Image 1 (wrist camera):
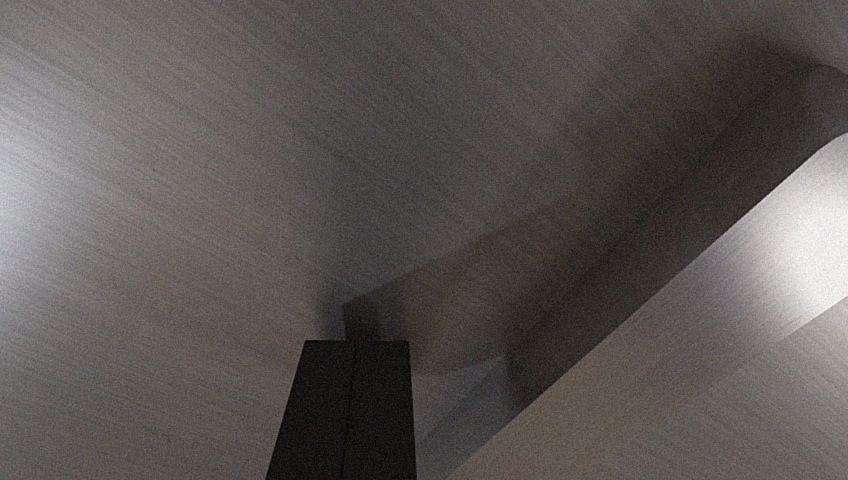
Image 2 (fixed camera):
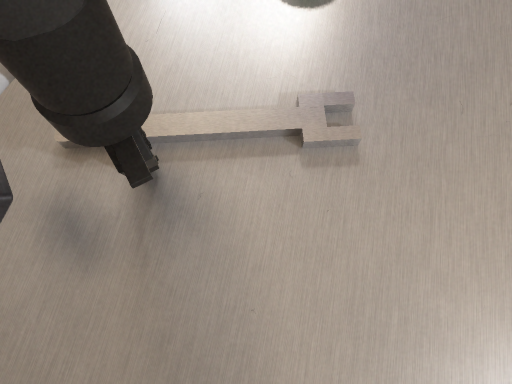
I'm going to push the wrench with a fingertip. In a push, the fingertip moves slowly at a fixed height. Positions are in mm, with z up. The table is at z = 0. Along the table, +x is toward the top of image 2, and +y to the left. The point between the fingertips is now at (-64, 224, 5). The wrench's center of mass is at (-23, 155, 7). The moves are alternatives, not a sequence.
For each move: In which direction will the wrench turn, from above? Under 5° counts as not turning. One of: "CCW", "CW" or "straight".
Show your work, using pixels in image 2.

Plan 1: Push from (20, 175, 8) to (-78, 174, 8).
Center of mass: (222, 125)
Path: (203, 85) to (198, 179)
Looking along the push, its line passes 20 mm right of the center of mass.
Pushing on the right turns it counterclockwise.
Answer: CCW

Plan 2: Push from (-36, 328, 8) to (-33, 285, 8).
Center of mass: (222, 125)
Path: (31, 136) to (79, 133)
Looking along the push, its line passes 1 mm right of the center of mass.
That leaves almost no lever to turn it.
Answer: straight
